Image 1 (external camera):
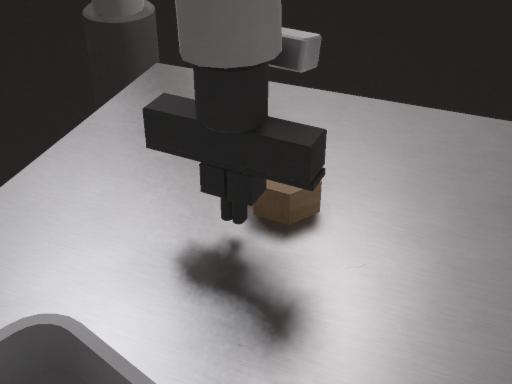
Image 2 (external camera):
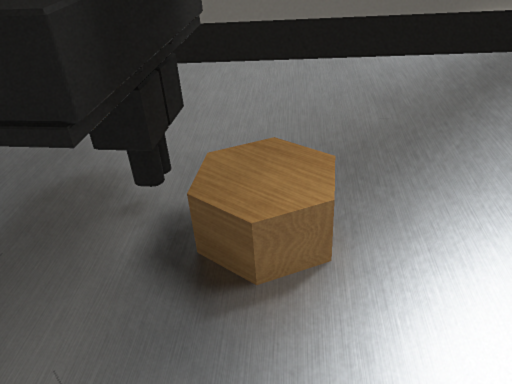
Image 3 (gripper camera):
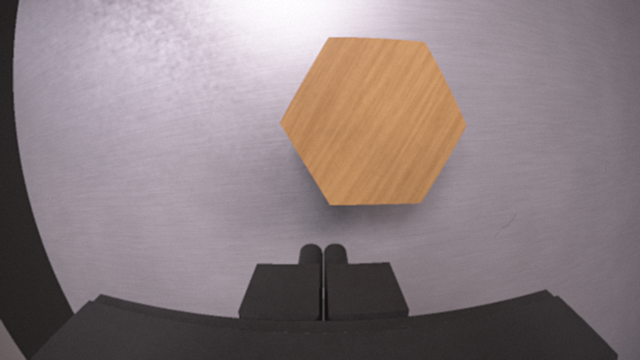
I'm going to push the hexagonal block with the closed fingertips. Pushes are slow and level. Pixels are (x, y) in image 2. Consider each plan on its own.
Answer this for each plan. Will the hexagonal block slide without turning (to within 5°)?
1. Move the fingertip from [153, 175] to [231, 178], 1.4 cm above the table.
No
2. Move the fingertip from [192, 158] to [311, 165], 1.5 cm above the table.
No
